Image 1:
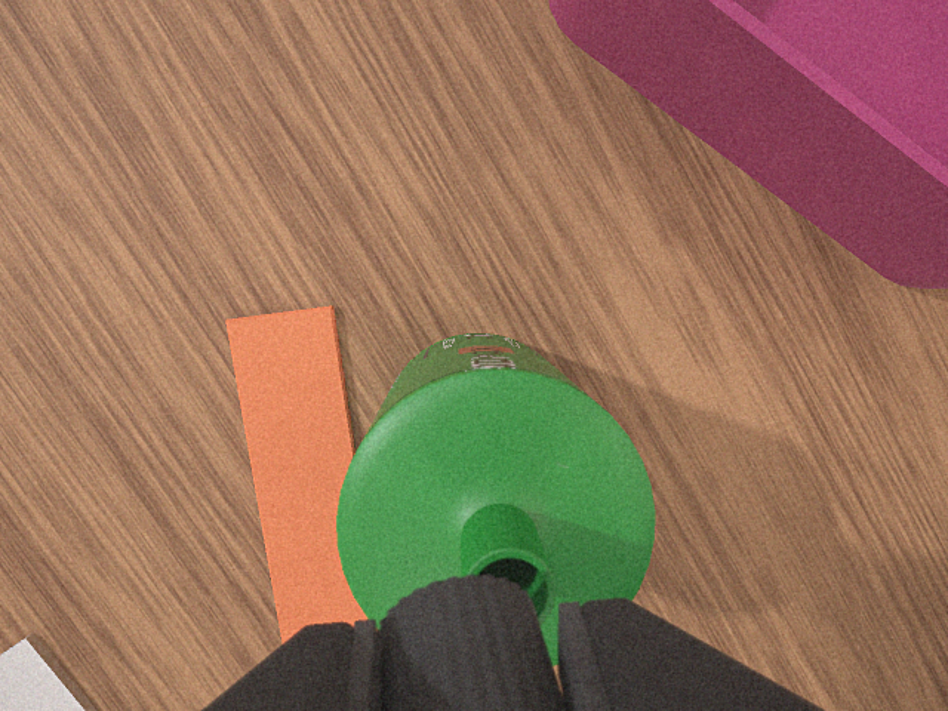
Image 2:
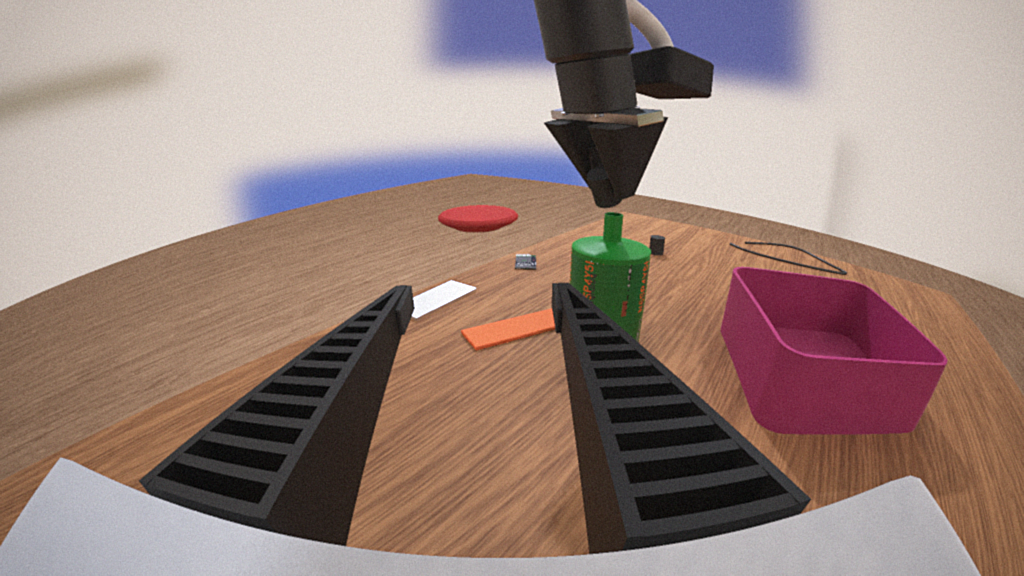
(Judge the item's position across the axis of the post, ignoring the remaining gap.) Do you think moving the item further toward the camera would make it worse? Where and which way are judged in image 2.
No
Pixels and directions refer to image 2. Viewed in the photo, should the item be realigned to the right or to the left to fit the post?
Right
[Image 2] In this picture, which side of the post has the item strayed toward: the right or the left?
It has strayed toward the left.
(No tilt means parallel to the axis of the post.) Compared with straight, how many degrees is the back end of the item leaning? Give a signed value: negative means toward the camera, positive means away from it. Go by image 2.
-24°
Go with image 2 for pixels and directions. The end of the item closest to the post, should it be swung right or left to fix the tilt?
It should be swung left.
